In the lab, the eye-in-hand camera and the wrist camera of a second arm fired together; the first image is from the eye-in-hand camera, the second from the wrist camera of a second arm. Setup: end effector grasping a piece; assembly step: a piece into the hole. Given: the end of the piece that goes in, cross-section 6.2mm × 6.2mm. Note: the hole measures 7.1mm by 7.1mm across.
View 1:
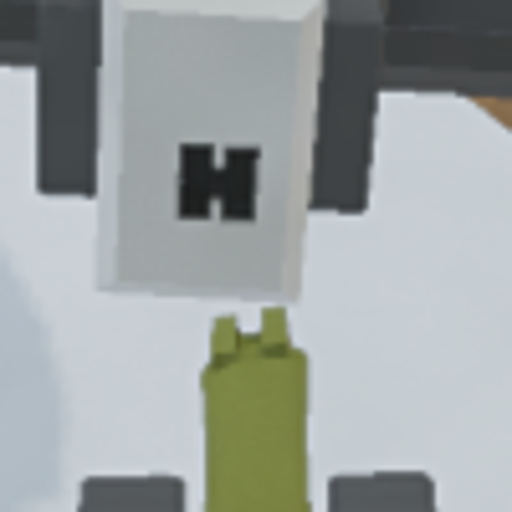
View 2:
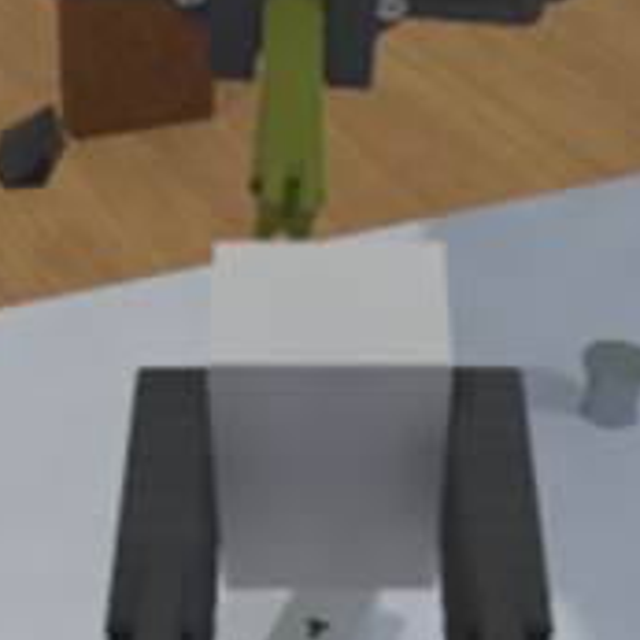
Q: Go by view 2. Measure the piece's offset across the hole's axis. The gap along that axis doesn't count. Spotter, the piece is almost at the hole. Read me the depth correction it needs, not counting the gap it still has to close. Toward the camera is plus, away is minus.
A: +4.3 mm
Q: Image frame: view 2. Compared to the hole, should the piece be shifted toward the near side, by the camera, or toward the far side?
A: Toward the near side, 4.3 mm.
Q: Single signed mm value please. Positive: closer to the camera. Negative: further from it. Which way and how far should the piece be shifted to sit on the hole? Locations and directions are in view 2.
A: 4.3
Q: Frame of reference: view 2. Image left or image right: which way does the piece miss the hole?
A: Image left
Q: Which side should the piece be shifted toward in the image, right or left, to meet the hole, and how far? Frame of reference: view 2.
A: Right, 3.5 mm
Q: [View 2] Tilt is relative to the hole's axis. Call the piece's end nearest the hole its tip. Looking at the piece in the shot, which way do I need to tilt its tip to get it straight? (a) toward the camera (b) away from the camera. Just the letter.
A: a
